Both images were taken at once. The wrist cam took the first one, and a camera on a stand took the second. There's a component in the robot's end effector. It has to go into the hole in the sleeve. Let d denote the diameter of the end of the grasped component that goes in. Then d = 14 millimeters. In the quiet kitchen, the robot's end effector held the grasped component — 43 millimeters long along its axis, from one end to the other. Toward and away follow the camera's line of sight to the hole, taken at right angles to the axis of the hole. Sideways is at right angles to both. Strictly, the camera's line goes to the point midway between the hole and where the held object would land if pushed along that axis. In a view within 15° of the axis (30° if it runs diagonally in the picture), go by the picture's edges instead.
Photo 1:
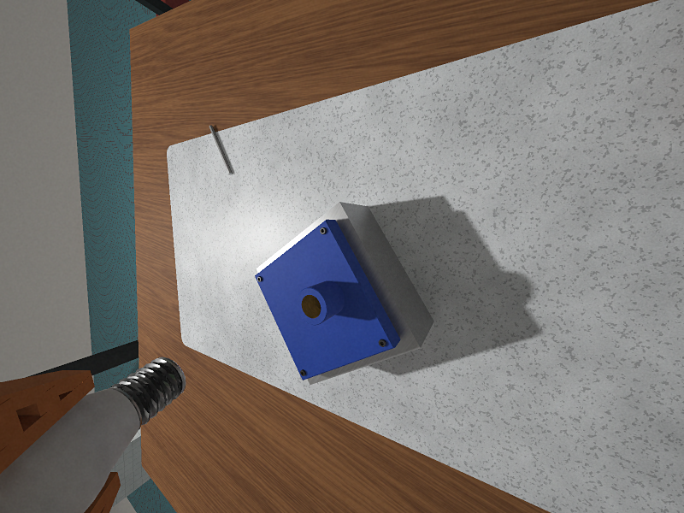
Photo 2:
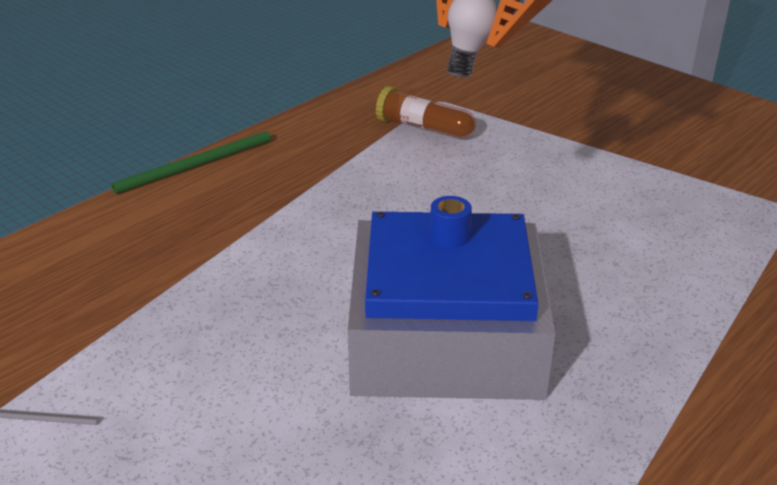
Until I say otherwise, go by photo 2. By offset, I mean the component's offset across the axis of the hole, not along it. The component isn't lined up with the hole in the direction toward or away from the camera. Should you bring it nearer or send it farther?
Nearer
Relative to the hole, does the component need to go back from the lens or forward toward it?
Forward toward the lens, 5 mm.
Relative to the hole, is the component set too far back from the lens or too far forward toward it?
Too far back from the lens, 5 mm.
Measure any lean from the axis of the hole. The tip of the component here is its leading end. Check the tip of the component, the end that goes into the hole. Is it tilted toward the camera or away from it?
Toward the camera
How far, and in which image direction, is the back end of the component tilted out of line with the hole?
12° to the right
